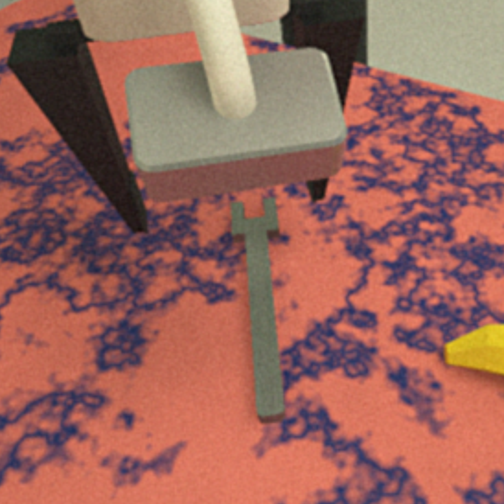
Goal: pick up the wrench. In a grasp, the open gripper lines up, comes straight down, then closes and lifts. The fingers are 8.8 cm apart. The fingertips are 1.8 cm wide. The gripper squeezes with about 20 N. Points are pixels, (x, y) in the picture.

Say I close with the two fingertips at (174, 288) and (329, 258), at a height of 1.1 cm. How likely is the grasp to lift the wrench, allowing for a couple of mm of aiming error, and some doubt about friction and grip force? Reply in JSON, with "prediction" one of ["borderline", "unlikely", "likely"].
{"prediction": "unlikely"}
